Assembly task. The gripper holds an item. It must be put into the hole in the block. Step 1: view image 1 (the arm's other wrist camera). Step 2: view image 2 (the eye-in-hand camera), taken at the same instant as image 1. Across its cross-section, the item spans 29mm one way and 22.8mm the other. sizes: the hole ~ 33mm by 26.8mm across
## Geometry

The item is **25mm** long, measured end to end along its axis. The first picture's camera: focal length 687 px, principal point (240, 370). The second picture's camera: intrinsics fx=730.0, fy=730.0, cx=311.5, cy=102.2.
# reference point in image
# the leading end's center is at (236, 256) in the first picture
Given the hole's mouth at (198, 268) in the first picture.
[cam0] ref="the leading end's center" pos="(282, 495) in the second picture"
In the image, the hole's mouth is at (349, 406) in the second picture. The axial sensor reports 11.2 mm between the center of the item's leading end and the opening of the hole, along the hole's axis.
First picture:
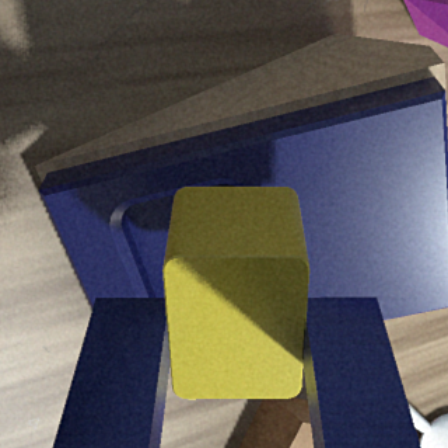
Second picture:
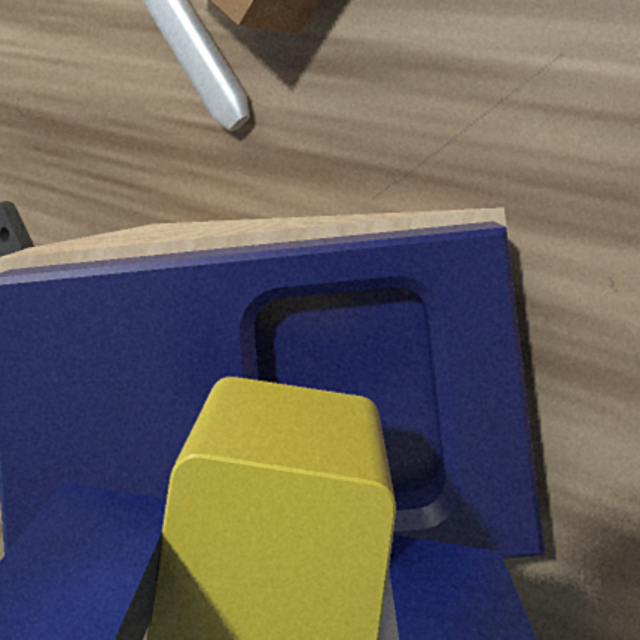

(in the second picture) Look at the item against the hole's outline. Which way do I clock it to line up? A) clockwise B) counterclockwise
B
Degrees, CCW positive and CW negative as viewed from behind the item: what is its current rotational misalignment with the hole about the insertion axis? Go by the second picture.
-14°
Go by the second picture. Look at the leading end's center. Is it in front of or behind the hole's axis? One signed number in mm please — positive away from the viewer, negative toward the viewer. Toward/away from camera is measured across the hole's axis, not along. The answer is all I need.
8.2
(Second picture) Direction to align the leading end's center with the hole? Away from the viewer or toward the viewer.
Toward
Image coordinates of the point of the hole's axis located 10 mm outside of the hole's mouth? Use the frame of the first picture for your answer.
(196, 293)
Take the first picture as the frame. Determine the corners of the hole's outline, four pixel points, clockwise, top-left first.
(113, 213), (241, 183), (275, 317), (162, 340)
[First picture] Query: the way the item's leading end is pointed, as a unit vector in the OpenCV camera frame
[-0.01, -0.63, 0.78]
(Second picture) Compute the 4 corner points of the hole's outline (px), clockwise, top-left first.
(249, 303), (426, 286), (451, 512), (271, 529)
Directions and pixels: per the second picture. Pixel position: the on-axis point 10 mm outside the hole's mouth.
(351, 432)
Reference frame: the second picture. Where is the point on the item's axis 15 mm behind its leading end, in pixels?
(273, 558)
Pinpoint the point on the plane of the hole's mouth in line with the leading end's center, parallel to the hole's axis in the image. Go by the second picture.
(287, 460)
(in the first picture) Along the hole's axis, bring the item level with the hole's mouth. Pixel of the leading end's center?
(236, 229)
